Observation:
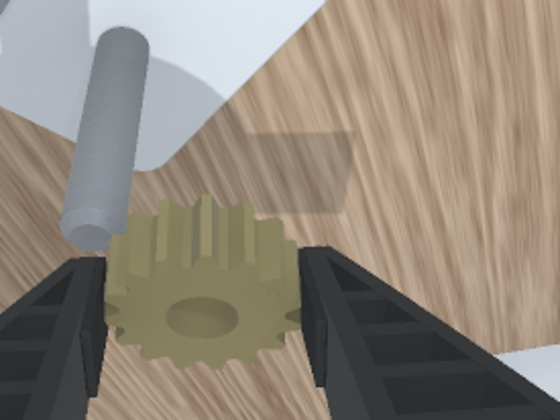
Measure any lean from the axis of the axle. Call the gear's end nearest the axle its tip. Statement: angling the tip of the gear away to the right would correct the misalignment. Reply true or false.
true
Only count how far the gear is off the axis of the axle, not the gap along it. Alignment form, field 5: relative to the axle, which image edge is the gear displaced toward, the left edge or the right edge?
Right edge
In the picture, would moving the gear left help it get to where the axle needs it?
Yes
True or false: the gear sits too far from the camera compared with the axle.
False
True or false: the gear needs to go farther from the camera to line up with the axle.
True
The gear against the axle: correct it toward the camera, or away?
away
